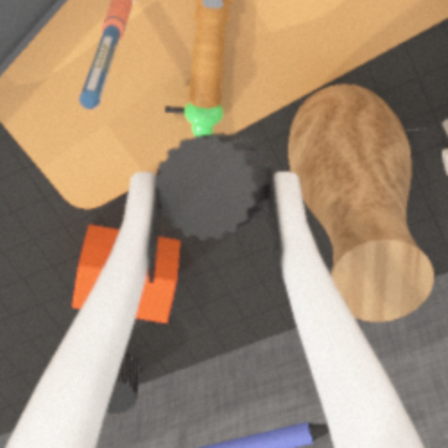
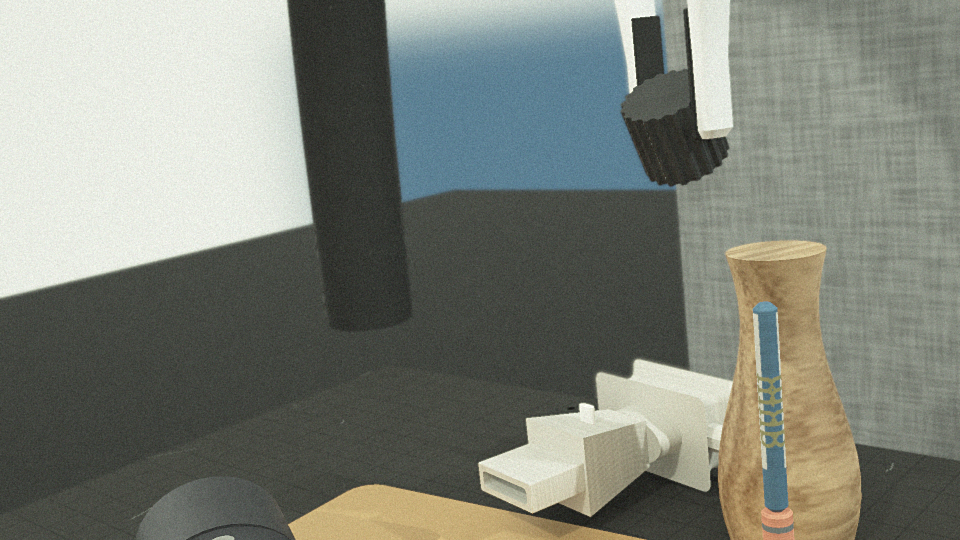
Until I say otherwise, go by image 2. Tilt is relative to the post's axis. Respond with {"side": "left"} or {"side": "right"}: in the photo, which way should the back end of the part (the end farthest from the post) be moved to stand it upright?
{"side": "right"}

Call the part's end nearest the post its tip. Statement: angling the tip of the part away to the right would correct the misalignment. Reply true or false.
false

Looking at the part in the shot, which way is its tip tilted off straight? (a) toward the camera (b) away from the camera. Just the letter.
b

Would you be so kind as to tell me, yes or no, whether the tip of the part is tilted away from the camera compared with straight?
Yes

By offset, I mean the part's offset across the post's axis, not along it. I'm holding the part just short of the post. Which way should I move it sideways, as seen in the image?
Right.

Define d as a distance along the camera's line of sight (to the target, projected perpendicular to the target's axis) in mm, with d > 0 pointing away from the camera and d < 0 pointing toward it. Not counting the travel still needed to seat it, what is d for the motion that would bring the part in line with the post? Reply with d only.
-31.2

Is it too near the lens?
No
